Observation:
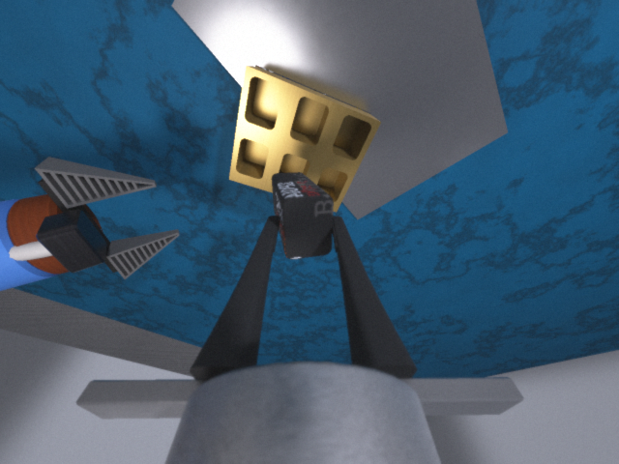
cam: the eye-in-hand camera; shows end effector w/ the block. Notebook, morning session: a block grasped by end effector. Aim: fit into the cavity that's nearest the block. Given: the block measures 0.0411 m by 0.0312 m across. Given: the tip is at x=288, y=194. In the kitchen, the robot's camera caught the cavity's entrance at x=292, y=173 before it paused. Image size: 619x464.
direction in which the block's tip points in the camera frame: [-0.22, -0.40, 0.89]
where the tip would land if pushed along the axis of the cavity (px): x=292, y=167
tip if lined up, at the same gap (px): x=289, y=200

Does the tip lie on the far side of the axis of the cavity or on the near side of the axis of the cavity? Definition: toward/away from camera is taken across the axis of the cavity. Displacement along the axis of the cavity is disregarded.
near side

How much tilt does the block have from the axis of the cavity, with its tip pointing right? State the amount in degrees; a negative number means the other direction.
-10

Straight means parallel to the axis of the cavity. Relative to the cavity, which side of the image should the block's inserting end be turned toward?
Right

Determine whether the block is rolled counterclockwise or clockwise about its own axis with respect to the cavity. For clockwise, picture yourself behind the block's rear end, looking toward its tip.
counterclockwise

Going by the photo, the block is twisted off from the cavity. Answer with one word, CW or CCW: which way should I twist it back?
CW

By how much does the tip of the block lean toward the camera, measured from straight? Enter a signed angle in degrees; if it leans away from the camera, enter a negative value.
-14°
